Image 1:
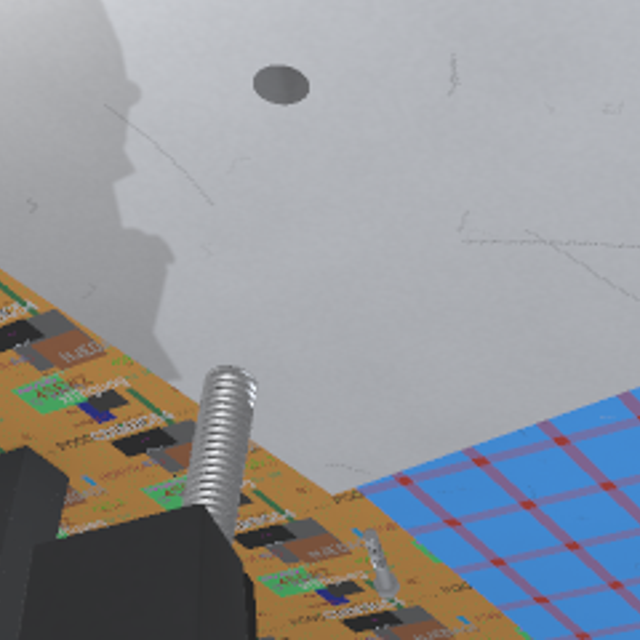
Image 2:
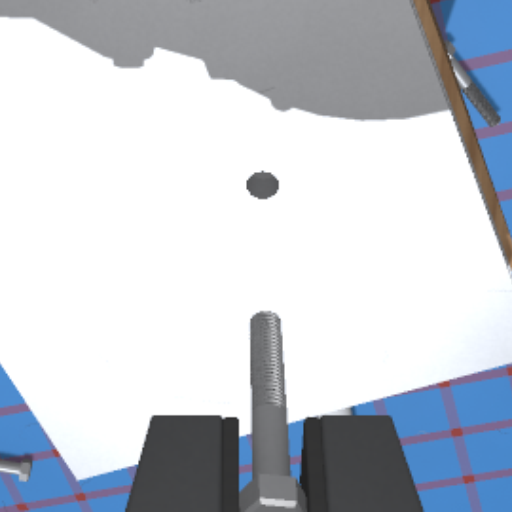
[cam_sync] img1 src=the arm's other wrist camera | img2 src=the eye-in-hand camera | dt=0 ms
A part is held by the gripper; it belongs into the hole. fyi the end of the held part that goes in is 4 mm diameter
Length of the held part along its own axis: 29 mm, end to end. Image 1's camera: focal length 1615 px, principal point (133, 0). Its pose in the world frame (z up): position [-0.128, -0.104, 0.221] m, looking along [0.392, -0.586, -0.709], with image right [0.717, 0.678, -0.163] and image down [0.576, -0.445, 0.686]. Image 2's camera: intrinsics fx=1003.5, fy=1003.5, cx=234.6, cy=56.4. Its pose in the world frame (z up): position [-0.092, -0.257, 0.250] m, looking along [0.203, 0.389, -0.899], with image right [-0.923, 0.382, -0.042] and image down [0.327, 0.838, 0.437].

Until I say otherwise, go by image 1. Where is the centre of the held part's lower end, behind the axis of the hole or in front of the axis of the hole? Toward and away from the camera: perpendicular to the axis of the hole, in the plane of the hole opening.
in front

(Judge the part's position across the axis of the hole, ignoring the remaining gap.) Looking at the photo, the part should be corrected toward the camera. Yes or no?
No

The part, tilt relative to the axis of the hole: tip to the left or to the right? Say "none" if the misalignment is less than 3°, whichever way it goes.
none

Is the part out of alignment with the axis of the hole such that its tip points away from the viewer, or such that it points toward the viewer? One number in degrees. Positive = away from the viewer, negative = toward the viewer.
2.1

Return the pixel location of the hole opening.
(281, 85)

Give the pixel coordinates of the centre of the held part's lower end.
(231, 380)

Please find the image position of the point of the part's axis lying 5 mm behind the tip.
(221, 438)

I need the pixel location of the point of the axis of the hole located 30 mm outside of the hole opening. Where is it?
(241, 378)

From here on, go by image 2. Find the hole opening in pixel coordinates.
(262, 185)

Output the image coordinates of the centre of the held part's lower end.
(265, 322)

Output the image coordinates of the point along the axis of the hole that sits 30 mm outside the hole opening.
(258, 320)

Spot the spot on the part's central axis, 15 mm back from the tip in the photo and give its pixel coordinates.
(269, 415)

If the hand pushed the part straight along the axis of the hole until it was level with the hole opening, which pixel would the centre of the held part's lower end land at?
(268, 183)

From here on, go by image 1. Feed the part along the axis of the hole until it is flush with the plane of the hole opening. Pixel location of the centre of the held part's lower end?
(273, 79)
